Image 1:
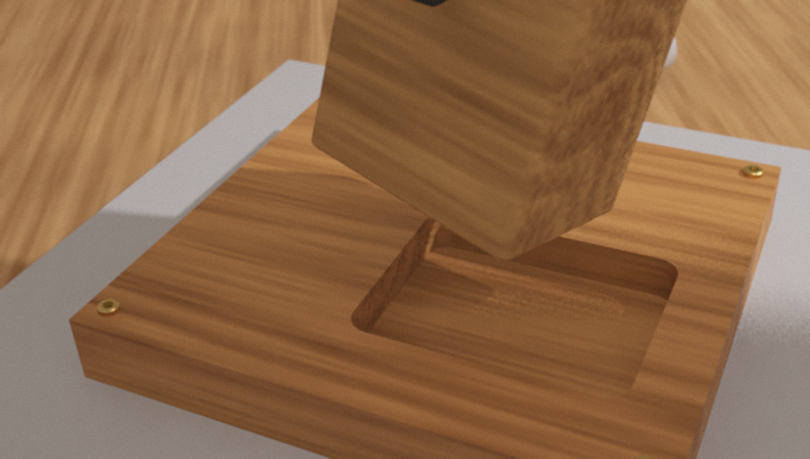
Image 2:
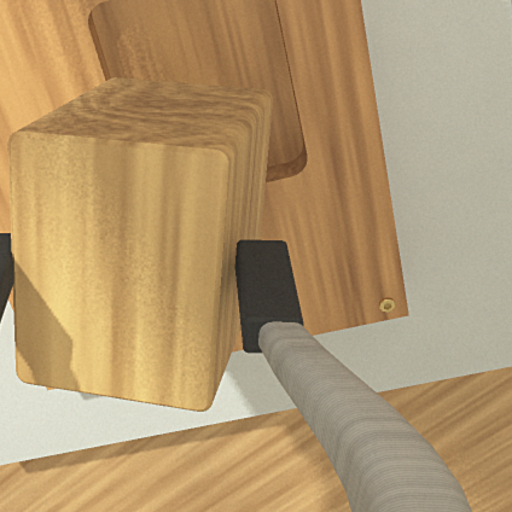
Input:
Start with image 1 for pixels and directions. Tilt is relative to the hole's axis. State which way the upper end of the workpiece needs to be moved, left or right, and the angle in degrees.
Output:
Left, 14 degrees
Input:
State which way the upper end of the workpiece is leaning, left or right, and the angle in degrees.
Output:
Right, 14 degrees
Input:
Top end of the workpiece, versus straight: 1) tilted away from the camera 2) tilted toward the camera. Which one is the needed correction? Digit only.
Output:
2
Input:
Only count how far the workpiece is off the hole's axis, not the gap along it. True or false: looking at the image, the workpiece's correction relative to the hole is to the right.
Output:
True
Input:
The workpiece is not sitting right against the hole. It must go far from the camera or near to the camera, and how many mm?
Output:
Near to the camera, by 13.6 mm.
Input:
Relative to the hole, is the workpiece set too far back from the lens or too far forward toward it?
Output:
Too far back from the lens, 13.6 mm.
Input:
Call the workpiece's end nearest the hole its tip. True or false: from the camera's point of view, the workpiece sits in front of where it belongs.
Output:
False
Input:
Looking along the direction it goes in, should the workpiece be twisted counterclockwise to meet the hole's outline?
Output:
Yes.
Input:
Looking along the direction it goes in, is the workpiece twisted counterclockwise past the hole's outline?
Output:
No.
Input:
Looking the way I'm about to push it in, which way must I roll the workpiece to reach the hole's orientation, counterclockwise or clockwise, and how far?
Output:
Counterclockwise, 16°.
